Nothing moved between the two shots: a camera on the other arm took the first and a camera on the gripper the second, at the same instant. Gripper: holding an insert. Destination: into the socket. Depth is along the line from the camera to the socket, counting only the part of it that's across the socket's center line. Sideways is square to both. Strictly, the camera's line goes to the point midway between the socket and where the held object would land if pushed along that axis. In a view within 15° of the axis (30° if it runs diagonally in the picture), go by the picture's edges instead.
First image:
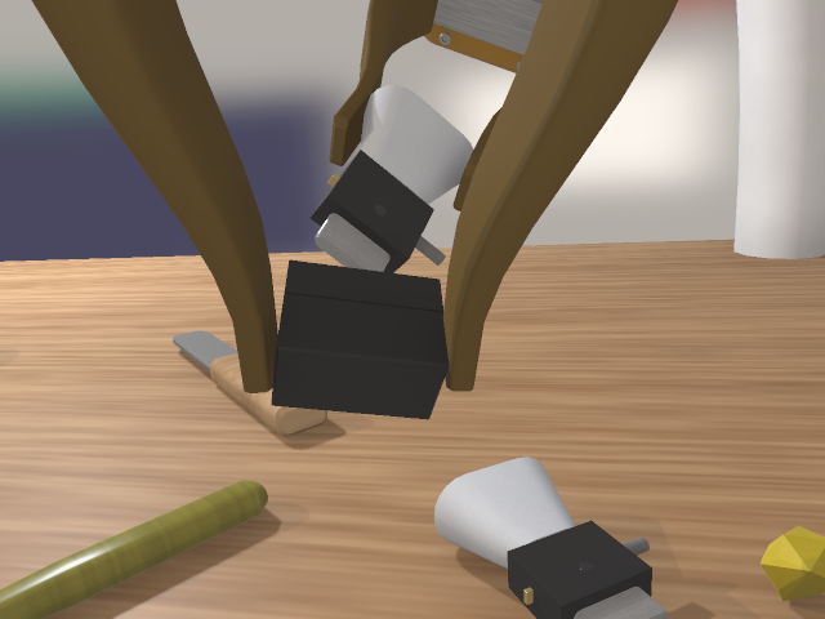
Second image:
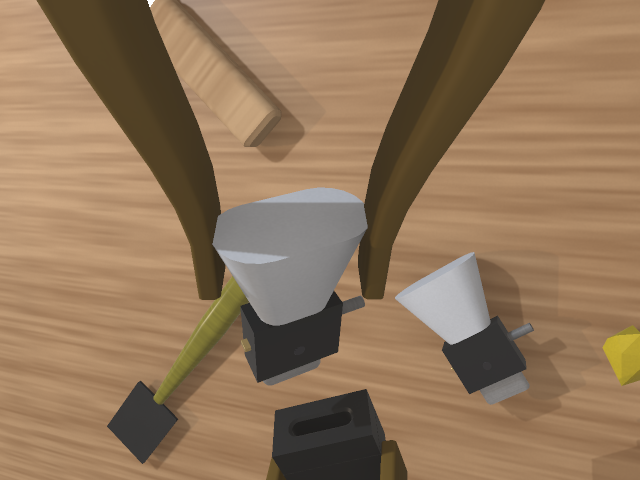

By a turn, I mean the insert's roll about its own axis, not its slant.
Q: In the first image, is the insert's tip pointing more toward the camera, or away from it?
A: Toward
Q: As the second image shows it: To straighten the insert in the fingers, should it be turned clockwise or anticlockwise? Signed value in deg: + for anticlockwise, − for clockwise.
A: -24.0
